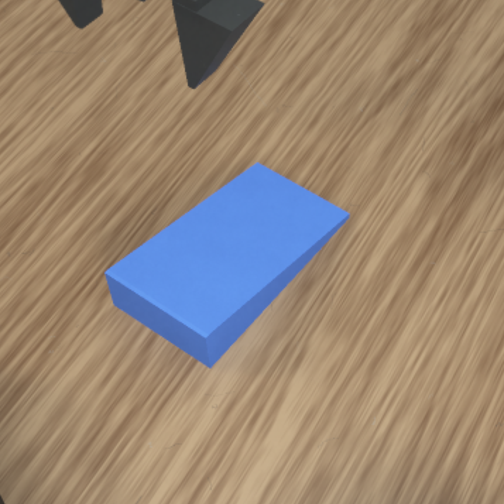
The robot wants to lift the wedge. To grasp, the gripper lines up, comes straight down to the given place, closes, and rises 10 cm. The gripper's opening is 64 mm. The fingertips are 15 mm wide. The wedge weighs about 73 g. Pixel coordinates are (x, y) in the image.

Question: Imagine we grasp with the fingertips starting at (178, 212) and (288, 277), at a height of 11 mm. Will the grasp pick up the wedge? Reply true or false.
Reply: true
